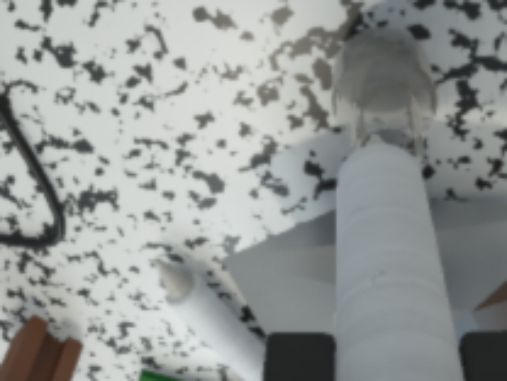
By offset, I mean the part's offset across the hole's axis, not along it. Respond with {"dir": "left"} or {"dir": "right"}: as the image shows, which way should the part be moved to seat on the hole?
{"dir": "right"}
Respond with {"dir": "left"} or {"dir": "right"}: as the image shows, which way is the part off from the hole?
{"dir": "left"}
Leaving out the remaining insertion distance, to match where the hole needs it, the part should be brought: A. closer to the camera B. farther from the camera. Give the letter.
B
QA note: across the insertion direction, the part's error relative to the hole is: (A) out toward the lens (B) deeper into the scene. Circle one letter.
A
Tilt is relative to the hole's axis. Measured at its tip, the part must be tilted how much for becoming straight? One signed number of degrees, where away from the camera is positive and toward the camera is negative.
-5°
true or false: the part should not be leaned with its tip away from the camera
true
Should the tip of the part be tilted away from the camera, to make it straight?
No
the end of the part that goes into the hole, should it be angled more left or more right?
right
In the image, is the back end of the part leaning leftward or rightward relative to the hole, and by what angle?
Rightward, 2°
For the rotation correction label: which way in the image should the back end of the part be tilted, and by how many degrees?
Left, 2°
